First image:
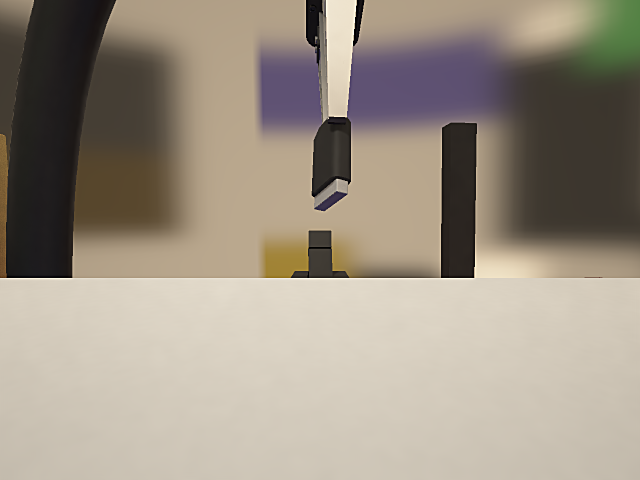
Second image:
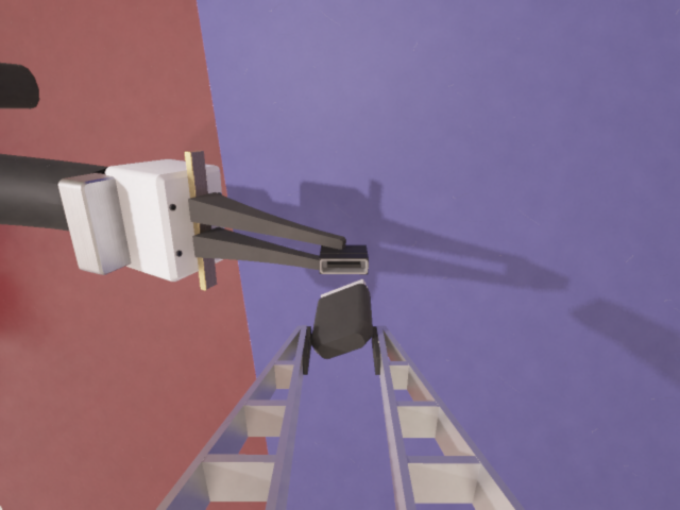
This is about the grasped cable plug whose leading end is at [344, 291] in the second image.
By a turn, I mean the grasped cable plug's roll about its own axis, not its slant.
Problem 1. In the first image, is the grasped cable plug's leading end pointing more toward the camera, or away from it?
Toward
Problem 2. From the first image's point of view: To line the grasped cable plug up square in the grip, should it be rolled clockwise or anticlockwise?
Anticlockwise
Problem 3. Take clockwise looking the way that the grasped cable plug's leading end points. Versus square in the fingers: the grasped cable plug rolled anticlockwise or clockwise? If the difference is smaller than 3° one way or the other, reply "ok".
Anticlockwise
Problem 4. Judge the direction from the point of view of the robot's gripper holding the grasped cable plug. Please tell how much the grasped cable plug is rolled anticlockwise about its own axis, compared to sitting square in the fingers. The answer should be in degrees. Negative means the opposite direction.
24
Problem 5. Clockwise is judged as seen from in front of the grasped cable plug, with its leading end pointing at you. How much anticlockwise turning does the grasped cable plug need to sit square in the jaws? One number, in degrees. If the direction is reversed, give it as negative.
24
